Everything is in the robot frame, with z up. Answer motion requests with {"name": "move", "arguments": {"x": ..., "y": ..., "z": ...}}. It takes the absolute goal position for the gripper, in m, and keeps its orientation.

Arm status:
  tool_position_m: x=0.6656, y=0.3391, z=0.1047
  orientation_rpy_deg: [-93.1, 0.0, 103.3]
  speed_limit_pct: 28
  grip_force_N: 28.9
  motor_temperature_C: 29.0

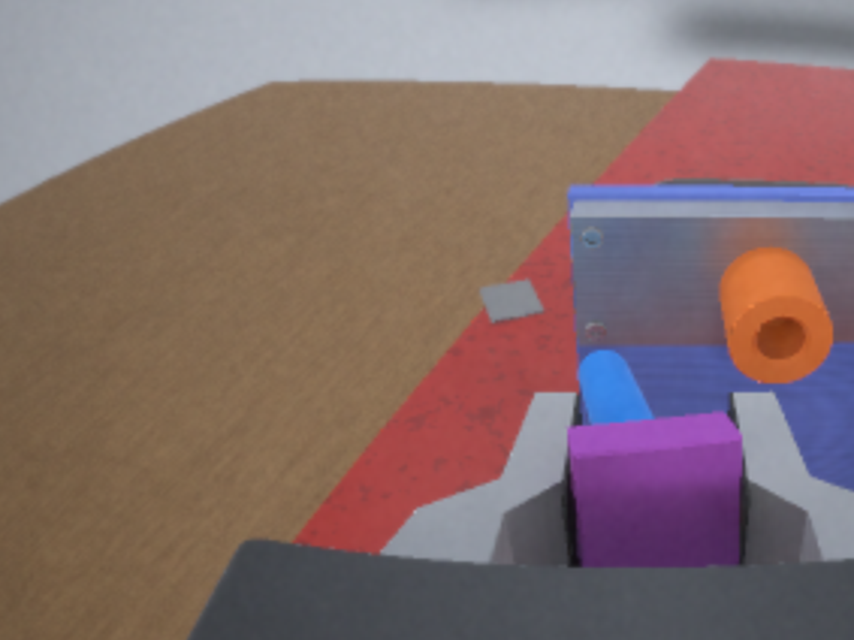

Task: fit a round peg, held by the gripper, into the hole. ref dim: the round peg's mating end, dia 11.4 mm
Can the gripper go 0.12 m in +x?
{"name": "move", "arguments": {"x": 0.7856, "y": 0.3391, "z": 0.1047}}
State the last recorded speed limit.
28%
